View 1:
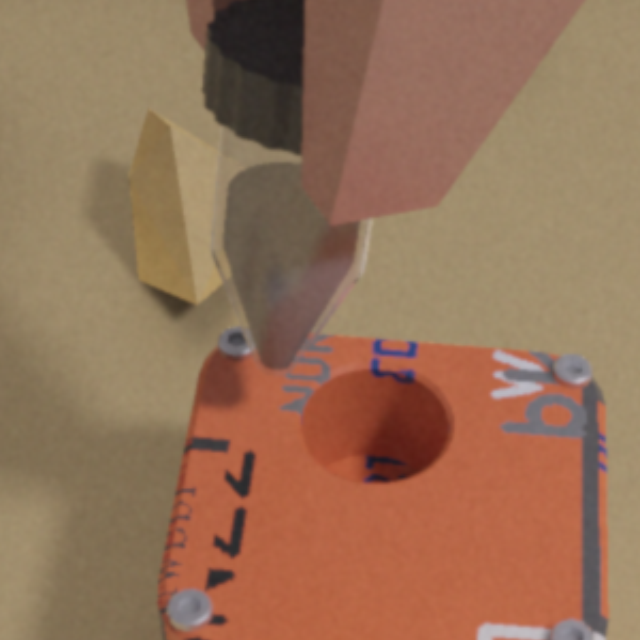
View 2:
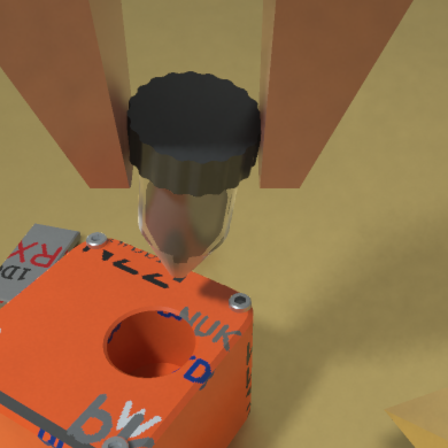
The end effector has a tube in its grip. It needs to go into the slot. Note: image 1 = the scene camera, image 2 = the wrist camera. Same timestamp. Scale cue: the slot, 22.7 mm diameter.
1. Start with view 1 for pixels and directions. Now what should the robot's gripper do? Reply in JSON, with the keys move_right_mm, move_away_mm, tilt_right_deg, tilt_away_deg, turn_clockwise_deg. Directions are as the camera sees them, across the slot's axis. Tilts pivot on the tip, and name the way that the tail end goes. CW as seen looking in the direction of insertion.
{"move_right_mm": 15.0, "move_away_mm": -0.3, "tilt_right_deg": -6, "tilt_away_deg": -12, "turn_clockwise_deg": 0}
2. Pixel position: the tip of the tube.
(274, 365)
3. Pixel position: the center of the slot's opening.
(375, 421)
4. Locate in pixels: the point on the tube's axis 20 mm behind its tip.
(288, 249)
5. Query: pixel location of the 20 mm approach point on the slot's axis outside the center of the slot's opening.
(379, 331)
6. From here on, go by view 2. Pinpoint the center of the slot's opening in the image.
(151, 340)
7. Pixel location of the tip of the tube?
(178, 269)
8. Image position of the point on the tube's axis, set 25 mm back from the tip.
(186, 204)
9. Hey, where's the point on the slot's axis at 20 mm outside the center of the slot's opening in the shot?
(143, 283)
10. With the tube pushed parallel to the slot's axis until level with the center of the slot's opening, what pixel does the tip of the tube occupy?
(181, 303)
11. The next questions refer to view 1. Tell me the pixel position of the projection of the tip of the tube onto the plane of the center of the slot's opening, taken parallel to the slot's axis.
(276, 418)
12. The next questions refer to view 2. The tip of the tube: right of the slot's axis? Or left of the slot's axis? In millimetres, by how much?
right, 8.8 mm
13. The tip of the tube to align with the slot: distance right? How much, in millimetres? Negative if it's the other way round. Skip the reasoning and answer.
-8.8
